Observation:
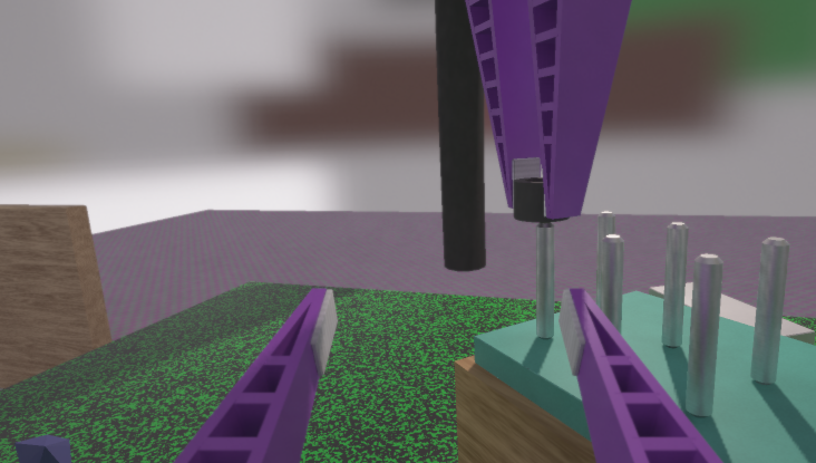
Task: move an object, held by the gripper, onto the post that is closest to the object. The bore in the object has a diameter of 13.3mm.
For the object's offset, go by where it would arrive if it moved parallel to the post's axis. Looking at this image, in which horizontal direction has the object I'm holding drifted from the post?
To the left.
